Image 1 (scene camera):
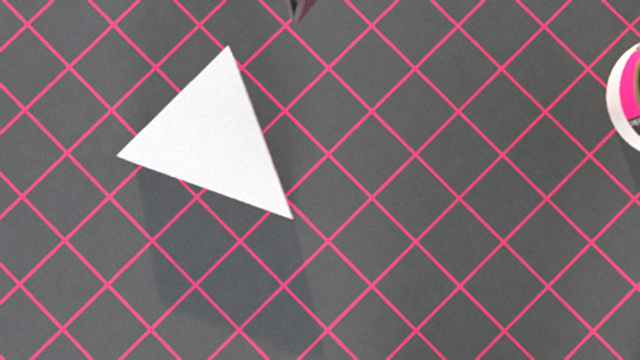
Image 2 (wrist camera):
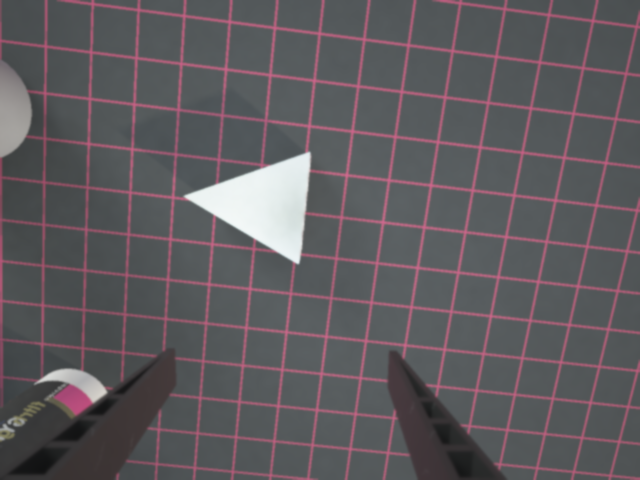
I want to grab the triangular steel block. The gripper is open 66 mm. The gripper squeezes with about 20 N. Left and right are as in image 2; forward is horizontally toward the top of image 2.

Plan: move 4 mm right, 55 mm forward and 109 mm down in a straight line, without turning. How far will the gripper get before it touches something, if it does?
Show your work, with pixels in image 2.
Path of the gripper's tip: [282, 367] to [305, 187]
Height above the table: 130 mm to 21 mm
After 112 mm, a finger hits the triangular steel block at [240, 184].
Answer: About 112 mm
